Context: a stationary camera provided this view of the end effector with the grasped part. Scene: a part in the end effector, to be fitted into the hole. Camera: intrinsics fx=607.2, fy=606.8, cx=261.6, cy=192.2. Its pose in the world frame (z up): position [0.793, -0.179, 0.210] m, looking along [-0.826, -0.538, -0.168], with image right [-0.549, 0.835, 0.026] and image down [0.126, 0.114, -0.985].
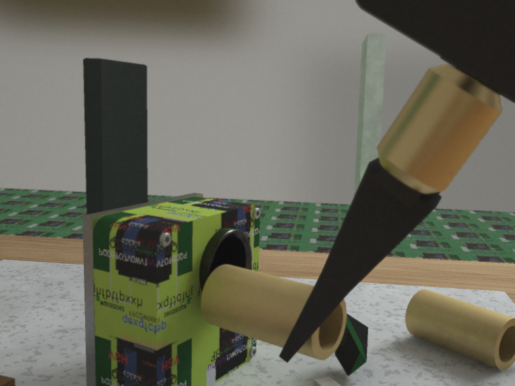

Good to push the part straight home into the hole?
No. Tilt the part's tail end 3° farther from the camera, pivoting on its tip. Shift the part 15.4 mm up in the image and 9.1 mm farther from the camera. Then push it straight in.
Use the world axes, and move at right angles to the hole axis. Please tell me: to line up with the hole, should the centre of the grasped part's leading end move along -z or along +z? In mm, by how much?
+z, 10.9 mm
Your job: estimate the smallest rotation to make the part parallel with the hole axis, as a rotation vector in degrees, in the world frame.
[0, 0, 3]
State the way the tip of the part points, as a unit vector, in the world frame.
[-0.04, -1.00, 0.01]
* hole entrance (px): (231, 267)
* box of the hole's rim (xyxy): [212, 236, 248, 298]
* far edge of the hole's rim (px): (247, 271)
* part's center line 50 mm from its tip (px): (301, 317)
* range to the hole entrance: 33.6 cm
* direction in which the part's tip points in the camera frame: [-0.81, -0.13, 0.57]
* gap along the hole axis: 3.7 mm
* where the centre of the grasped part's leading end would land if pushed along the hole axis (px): (215, 293)
